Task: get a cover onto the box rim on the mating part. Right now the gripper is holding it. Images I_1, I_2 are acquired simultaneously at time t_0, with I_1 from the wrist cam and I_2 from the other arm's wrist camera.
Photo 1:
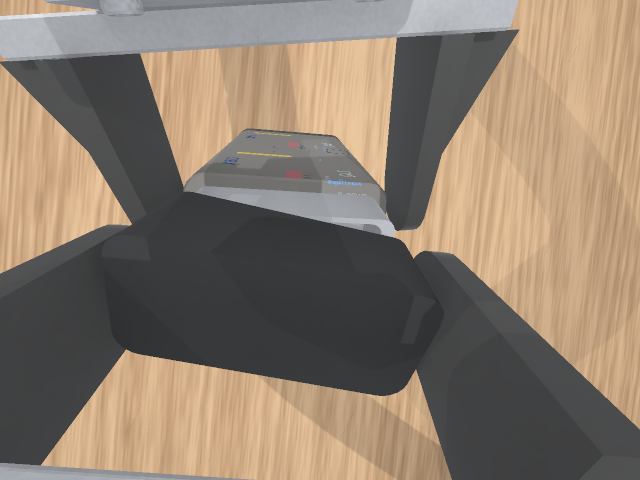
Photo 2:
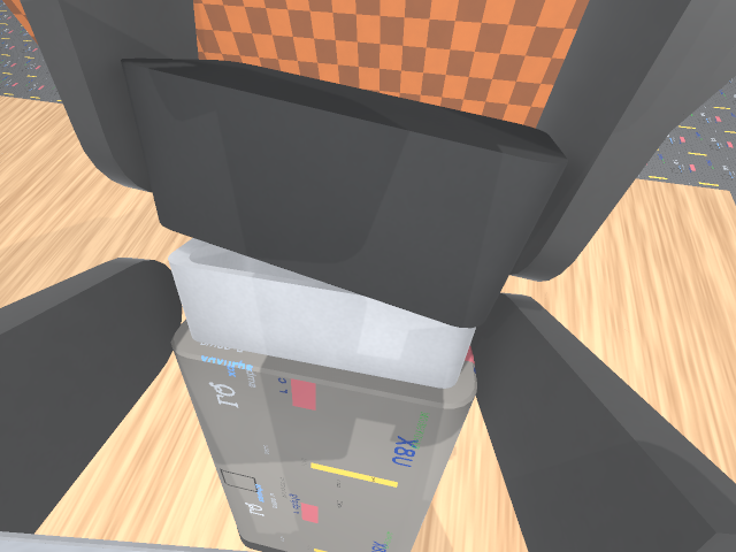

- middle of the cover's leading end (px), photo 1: (286, 262)
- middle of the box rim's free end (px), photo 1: (287, 255)
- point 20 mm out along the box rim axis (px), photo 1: (285, 310)
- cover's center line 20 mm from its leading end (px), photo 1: (274, 319)
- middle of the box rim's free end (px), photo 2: (331, 253)
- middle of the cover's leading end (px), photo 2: (331, 239)
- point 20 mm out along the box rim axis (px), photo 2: (333, 134)
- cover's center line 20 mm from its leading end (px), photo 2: (345, 115)
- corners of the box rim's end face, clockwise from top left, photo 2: (158, 262), (228, 212), (471, 247), (486, 315)
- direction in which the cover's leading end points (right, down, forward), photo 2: [-0.15, 0.79, 0.59]
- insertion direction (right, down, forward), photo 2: [-0.07, 0.83, 0.56]
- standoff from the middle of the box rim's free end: 2.8 mm
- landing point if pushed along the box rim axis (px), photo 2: (331, 253)
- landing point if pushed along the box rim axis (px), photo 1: (287, 255)
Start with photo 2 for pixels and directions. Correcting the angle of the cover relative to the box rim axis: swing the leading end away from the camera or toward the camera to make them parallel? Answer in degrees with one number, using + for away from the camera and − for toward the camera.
-3
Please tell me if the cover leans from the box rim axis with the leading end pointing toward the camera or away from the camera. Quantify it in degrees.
away, 3 degrees
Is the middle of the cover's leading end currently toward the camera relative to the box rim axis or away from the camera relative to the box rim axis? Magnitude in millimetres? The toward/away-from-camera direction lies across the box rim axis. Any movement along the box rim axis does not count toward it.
away, 0.1 mm
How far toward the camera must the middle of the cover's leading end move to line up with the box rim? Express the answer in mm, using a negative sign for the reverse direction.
0.1
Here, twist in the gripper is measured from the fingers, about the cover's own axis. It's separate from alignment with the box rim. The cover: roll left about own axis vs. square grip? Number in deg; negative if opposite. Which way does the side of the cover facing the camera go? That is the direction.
8
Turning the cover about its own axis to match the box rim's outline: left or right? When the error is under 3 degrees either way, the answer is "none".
right
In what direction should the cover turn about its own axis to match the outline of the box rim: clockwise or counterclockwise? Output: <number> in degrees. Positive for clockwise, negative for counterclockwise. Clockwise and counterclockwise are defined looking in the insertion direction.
-8
